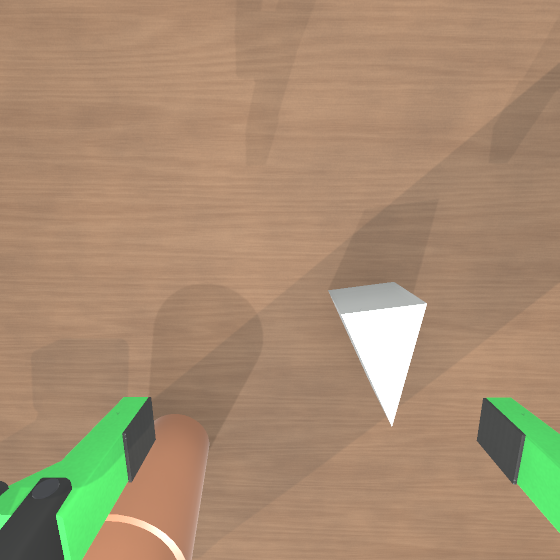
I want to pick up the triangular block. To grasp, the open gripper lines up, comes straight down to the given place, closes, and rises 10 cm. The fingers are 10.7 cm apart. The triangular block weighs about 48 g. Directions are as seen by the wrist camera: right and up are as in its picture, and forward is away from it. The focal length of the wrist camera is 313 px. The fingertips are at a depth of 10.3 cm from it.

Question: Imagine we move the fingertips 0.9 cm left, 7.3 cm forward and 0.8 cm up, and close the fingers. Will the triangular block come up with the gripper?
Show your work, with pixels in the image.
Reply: Open fingertips: (190, 346) and (380, 346)
Their height above the table: 1.7 cm
Way in: a finger hits the triangular block at (400, 355).
Answer: No.

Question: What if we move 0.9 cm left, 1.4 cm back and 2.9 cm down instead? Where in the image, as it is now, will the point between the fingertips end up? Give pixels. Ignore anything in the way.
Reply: (288, 542)

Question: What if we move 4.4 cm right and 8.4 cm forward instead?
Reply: (374, 356)

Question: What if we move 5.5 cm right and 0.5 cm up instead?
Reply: (482, 402)

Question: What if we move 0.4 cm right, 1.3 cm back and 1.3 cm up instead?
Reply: (333, 392)
